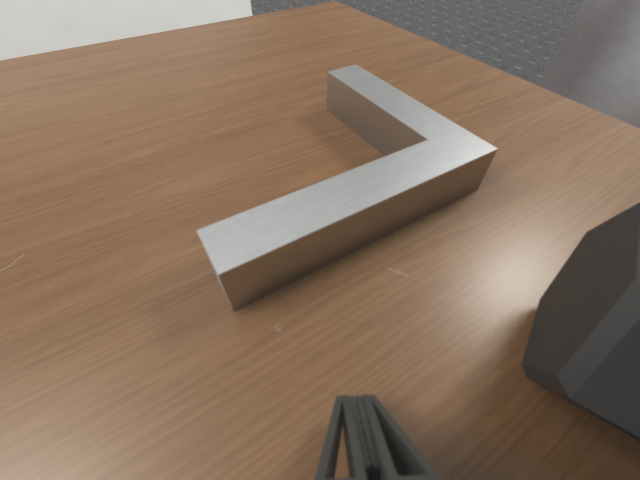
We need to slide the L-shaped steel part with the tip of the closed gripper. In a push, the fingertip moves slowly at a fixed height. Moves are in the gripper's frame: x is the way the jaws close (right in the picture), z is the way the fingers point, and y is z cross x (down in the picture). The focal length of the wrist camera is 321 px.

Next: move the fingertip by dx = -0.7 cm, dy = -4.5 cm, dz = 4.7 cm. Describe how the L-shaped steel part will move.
It slides, and turns clockwise by about 10° (seen from above).
